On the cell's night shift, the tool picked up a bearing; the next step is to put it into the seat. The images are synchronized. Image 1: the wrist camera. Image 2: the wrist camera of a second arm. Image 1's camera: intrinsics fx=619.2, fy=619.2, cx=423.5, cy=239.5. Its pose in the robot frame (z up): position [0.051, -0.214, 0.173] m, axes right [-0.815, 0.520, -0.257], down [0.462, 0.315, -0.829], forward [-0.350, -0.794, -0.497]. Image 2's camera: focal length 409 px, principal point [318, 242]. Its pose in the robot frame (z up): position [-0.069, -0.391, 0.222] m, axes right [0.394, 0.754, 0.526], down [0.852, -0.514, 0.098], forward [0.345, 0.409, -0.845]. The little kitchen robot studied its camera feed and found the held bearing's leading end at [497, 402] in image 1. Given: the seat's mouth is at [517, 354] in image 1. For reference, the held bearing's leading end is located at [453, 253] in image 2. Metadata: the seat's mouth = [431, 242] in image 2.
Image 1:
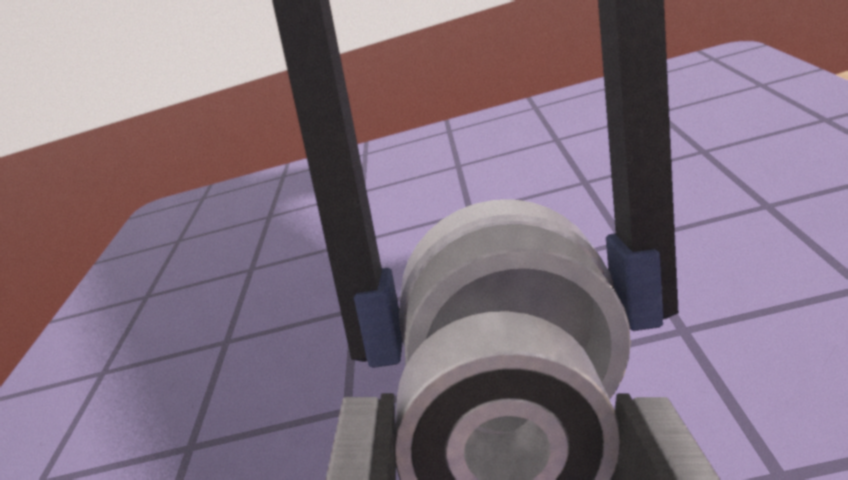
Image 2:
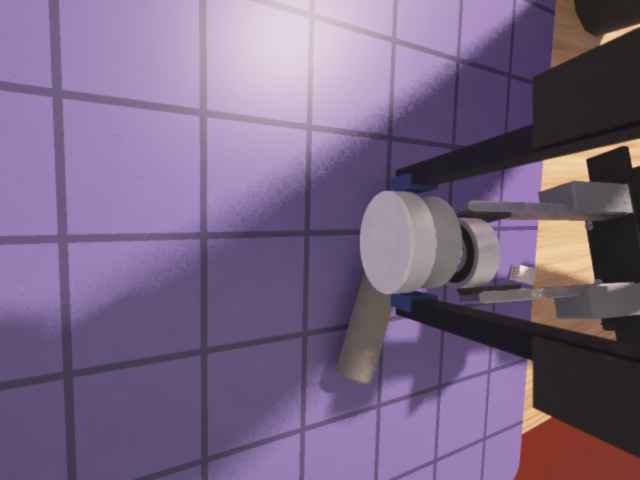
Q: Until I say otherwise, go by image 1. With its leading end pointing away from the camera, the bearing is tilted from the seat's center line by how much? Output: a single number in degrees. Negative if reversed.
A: 0
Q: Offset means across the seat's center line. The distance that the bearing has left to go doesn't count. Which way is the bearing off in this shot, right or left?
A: It's off to the left.
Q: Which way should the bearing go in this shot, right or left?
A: It should go right.
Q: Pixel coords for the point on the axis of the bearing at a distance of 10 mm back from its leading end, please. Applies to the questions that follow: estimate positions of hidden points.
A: [505, 444]
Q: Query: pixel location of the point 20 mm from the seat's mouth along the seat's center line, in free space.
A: [538, 428]
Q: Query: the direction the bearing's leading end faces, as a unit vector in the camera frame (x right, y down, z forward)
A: [0.00, -0.34, 0.94]
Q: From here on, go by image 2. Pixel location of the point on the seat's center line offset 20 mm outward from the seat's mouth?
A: [468, 241]
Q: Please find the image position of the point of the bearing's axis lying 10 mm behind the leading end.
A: [471, 252]
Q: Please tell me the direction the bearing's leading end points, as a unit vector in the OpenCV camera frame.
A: [-0.93, 0.01, -0.36]
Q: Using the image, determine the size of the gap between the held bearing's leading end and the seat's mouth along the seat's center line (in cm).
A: 1.18
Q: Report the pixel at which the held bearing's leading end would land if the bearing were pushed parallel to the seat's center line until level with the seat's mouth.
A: [430, 253]
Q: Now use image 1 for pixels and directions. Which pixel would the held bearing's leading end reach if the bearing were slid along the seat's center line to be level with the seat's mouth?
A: [489, 361]
